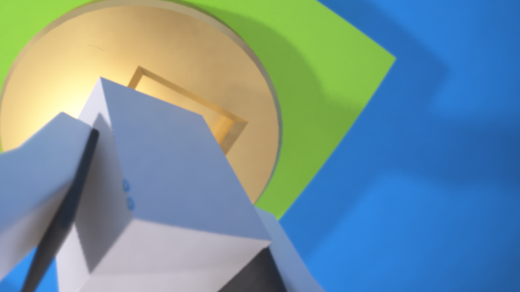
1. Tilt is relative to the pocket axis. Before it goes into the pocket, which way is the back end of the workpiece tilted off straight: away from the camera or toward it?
The back end is tilted 10° away from the camera.
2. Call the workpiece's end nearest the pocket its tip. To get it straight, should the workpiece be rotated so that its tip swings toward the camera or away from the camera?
Away from the camera
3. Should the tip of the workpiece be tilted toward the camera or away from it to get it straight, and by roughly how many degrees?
Away from the camera, 10°
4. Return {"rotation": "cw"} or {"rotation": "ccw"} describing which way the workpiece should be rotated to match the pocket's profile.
{"rotation": "ccw"}
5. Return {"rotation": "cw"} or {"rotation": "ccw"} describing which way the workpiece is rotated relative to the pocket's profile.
{"rotation": "cw"}
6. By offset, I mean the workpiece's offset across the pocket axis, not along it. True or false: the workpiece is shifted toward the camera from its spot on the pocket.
True
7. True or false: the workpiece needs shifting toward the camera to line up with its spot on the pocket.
False
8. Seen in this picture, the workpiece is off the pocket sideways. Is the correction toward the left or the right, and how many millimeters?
Toward the right, 8.1 mm
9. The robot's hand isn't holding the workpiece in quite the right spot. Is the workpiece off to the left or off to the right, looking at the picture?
It's off to the left.
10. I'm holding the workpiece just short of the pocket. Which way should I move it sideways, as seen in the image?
Right.
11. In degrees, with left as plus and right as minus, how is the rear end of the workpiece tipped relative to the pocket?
-16°
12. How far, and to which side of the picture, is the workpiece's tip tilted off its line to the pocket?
16° to the left
